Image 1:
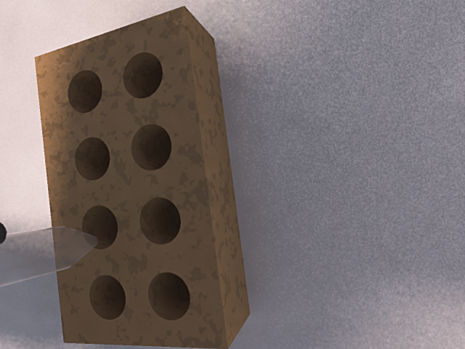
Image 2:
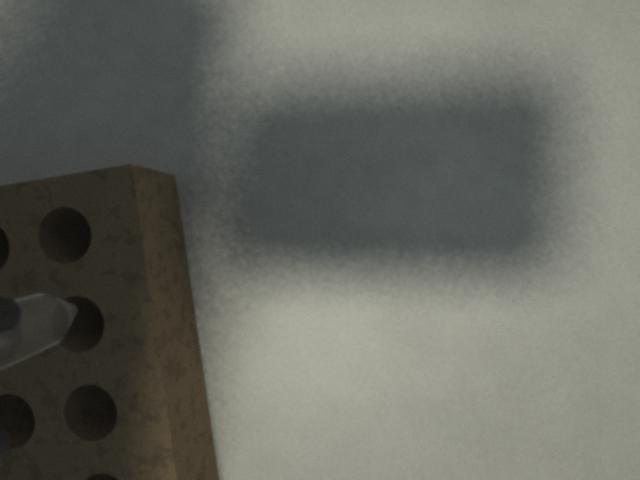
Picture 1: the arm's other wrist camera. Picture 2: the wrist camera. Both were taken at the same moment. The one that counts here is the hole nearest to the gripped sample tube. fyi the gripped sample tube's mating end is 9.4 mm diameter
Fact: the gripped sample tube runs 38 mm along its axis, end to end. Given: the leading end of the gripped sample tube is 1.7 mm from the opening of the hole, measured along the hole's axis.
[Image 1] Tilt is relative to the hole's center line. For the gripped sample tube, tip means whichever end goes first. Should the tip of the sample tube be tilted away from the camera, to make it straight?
Yes
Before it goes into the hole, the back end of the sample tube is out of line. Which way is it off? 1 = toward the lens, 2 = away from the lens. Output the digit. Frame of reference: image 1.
2
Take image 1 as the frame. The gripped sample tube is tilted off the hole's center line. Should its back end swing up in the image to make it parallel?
No
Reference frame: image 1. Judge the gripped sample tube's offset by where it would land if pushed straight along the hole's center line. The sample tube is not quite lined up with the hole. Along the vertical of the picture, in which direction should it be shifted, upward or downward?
Upward
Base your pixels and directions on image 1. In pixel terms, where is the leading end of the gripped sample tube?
(94, 240)
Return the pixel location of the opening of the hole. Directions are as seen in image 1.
(99, 227)
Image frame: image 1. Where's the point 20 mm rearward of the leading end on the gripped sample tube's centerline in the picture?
(8, 258)
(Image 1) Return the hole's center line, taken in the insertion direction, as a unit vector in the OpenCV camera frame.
[0.32, 0.00, 0.95]
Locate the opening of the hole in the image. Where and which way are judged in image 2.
(77, 324)
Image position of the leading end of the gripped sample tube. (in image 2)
(71, 310)
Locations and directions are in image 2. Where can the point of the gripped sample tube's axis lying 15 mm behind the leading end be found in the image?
(13, 330)
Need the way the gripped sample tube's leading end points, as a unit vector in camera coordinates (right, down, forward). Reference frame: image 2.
[0.00, -0.04, 1.00]
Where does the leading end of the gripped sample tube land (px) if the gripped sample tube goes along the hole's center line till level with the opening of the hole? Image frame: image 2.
(77, 308)
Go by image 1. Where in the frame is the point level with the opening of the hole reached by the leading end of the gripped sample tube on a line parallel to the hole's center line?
(99, 239)
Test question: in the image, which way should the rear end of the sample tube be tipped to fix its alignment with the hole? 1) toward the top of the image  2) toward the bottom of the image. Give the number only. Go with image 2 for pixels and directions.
1
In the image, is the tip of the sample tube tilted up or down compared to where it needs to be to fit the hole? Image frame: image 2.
up
